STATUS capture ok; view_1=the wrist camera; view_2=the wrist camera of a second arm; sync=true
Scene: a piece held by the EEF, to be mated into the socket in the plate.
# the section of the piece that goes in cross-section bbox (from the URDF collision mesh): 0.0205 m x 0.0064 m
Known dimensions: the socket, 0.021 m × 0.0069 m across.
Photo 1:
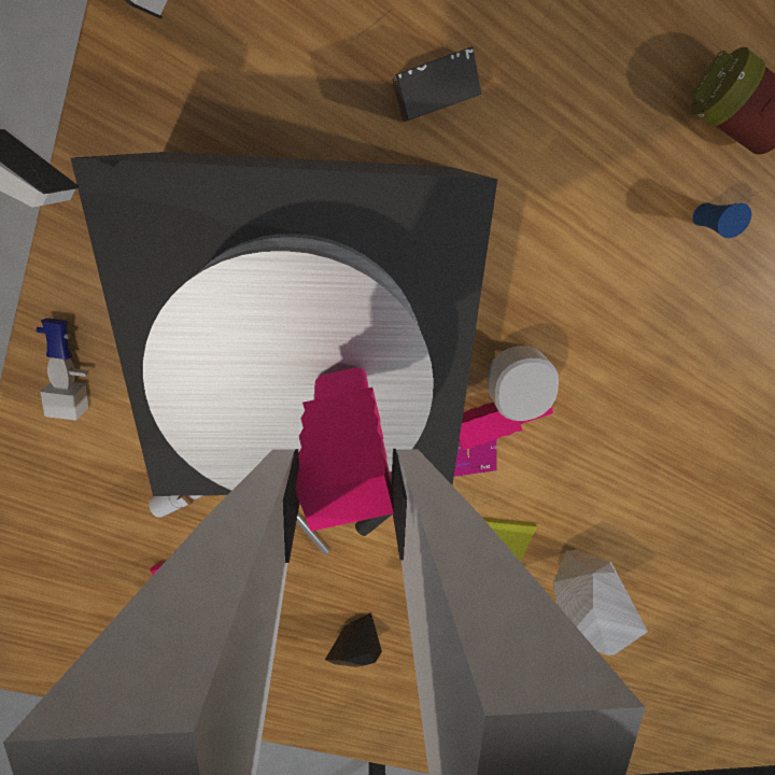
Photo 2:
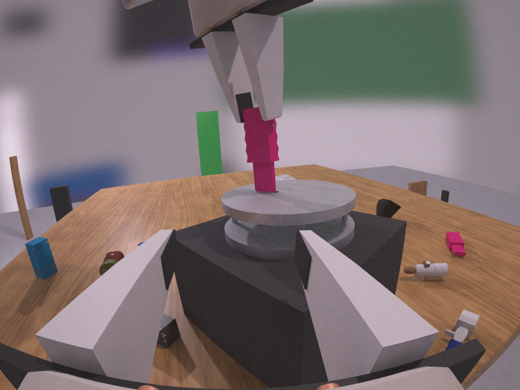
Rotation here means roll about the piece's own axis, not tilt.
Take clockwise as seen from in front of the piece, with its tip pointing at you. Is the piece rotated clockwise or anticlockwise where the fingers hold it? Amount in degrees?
Clockwise, 13°

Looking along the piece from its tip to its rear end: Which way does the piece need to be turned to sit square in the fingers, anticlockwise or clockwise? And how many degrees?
Anticlockwise, 13°

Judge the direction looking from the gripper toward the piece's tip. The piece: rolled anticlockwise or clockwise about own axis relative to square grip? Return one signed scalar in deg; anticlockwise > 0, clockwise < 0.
+13

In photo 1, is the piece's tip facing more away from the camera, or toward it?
Away
